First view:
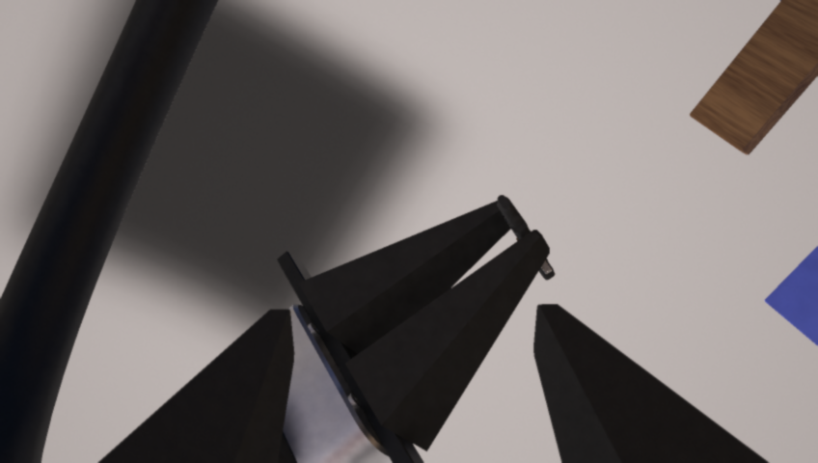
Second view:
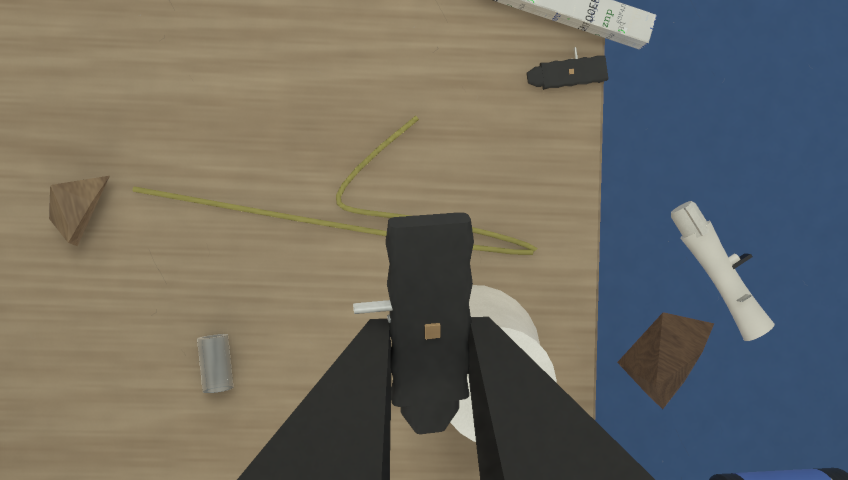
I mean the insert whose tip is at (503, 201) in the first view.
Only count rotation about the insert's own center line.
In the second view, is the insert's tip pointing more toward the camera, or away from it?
away

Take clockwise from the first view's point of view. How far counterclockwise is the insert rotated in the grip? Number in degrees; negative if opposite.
-8
